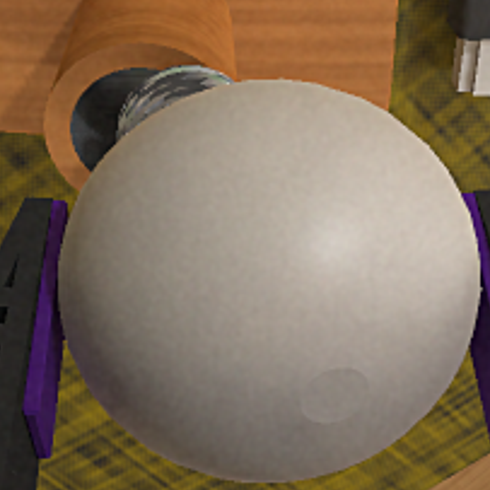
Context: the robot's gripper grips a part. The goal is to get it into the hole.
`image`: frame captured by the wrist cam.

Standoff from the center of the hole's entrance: 2.8 mm

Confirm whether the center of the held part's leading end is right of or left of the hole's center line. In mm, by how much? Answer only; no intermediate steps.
Right, 7.9 mm
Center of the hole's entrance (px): (141, 132)

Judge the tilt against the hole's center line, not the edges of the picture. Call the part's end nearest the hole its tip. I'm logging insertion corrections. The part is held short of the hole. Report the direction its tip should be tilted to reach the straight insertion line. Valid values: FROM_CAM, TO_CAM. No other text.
TO_CAM

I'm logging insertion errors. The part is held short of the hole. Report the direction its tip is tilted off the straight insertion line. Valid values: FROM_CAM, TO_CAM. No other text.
FROM_CAM
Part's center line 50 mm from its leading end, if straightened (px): (180, 292)

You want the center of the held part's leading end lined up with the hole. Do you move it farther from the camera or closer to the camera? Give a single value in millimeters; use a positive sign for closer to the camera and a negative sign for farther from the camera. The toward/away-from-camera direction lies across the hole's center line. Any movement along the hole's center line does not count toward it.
-3.0

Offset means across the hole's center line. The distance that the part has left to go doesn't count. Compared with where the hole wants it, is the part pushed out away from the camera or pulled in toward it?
Pulled in
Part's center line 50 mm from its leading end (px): (254, 254)
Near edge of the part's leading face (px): (188, 67)

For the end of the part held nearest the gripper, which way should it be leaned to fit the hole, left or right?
left

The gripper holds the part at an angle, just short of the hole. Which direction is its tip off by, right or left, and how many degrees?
Left, 11 degrees
